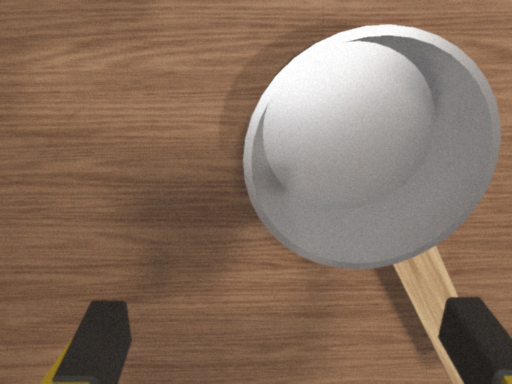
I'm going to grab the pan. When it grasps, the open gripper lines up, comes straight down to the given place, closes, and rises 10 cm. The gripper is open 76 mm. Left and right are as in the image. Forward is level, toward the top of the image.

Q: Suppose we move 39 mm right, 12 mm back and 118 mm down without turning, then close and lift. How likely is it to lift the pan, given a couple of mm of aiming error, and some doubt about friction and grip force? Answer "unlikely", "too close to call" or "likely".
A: unlikely
